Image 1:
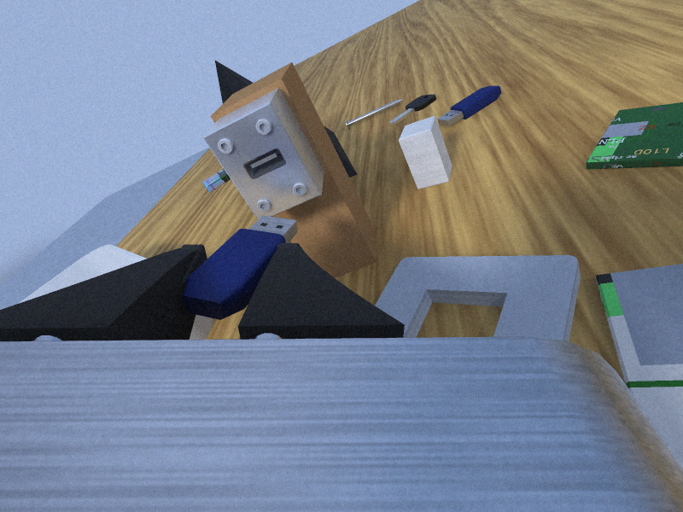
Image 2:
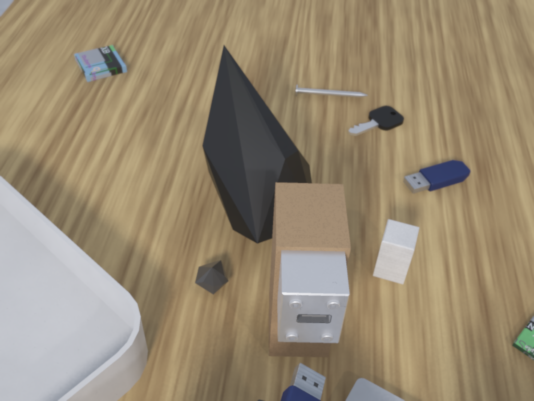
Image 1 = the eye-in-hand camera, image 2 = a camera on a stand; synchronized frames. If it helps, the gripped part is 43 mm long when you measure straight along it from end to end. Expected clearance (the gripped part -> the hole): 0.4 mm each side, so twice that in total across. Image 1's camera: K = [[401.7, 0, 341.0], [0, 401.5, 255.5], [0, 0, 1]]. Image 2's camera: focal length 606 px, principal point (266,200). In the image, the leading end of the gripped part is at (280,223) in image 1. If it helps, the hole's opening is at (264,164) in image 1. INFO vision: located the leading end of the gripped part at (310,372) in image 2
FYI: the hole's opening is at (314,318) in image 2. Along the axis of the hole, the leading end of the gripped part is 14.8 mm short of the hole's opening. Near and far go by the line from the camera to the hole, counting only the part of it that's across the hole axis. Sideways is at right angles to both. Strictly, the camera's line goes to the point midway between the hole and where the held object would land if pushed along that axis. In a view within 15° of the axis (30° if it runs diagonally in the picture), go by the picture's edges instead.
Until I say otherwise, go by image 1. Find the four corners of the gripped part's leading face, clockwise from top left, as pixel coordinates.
(262,215), (297,219), (298,232), (264,227)
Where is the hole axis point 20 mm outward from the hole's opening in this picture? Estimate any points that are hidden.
(253,189)
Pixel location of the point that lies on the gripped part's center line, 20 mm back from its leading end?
(250,256)
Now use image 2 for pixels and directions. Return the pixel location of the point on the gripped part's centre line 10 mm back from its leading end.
(304,393)
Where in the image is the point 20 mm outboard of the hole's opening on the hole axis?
(316,364)
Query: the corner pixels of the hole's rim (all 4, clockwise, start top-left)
(298,314), (330,315), (329,322), (297,321)
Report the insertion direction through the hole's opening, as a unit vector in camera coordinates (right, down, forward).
[0.00, -0.72, 0.69]
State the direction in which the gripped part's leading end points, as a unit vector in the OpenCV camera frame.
[0.26, -0.58, 0.77]
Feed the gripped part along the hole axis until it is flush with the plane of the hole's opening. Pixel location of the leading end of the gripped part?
(308,339)
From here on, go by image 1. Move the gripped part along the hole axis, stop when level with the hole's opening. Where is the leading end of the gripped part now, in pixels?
(285,203)
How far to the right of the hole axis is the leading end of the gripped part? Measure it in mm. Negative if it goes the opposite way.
11
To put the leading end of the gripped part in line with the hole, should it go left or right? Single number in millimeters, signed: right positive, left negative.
-11
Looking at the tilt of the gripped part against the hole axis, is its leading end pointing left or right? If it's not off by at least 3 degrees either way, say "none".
right
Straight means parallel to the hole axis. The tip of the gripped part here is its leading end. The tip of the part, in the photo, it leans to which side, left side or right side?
right
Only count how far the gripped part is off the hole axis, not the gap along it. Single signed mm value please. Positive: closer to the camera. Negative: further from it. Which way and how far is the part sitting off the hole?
-11
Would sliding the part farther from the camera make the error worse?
Yes
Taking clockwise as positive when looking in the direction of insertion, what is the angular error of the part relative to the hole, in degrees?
25°
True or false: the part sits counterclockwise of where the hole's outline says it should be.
False.
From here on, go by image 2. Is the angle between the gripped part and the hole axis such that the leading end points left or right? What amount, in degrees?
right, 14 degrees
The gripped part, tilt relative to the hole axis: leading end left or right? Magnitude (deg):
right, 14 degrees
